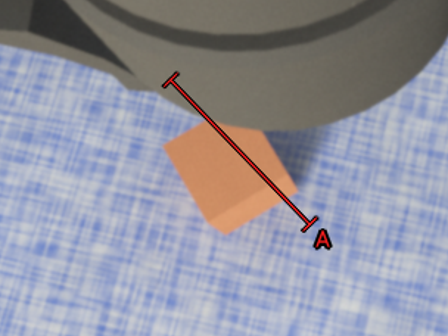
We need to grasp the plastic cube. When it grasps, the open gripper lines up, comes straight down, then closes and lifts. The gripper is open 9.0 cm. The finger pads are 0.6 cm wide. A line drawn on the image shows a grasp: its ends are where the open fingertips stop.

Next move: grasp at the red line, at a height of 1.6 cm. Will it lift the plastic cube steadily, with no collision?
Yes.
